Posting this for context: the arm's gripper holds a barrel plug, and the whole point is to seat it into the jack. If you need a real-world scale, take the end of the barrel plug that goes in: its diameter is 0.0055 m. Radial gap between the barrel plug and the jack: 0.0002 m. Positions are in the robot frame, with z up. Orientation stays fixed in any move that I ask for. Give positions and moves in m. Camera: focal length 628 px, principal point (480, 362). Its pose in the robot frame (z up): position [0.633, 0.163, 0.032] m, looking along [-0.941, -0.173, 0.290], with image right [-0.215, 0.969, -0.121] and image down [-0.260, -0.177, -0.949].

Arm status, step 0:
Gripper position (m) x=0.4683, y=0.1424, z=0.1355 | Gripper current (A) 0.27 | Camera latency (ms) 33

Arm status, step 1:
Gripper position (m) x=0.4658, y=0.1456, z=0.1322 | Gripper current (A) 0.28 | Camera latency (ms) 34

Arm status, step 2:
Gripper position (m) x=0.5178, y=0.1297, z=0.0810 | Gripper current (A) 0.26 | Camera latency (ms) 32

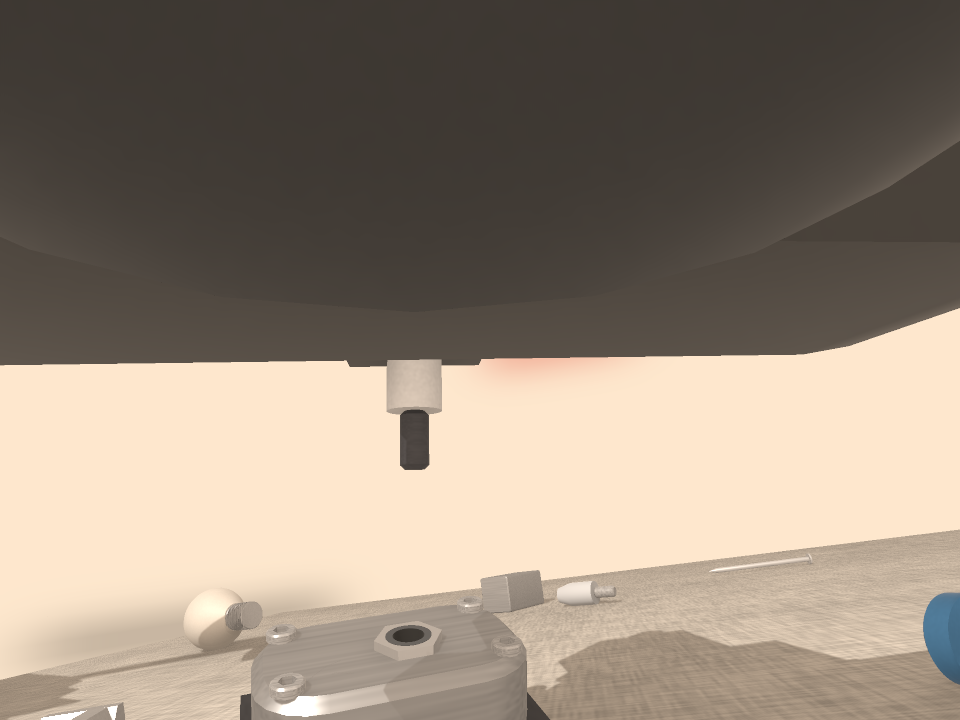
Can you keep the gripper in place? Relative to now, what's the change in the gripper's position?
x=0.0000, y=0.0000, z=0.0000
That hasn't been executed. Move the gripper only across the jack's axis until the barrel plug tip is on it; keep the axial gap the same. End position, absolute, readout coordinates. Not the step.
x=0.5198, y=0.1287, z=0.0806
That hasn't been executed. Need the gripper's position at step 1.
x=0.4658, y=0.1456, z=0.1322
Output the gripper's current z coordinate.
0.0810 m
